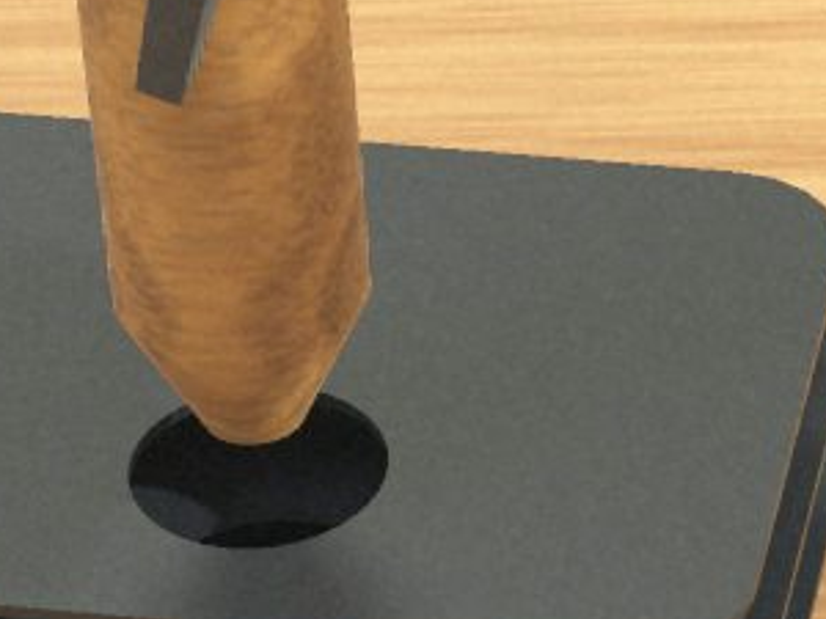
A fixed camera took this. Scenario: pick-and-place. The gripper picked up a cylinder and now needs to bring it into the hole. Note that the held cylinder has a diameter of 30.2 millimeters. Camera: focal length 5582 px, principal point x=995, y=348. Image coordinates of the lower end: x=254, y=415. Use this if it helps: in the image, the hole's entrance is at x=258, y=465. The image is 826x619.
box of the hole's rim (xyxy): [128, 385, 388, 548]
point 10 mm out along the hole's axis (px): x=251, y=400
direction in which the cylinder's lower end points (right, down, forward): [0.01, 0.83, 0.56]
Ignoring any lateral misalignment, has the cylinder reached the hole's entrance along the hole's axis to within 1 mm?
no
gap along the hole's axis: 9 mm
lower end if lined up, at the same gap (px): x=252, y=406
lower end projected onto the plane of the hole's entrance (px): x=260, y=475
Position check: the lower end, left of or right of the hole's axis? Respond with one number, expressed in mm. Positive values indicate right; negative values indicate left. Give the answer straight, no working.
0
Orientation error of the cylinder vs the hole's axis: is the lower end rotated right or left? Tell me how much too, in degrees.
right, 0.1°
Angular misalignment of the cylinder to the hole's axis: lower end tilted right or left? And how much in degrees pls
right, 0.1°
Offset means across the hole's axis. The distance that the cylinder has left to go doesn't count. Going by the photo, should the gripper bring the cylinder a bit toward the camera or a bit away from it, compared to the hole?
A bit away from the camera, 2 mm.
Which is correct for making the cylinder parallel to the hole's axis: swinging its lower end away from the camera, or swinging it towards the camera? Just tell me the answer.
away
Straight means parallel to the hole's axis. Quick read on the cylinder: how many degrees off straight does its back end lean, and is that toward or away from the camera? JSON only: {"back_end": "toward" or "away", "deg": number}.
{"back_end": "away", "deg": 3.5}
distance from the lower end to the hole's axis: 2 mm
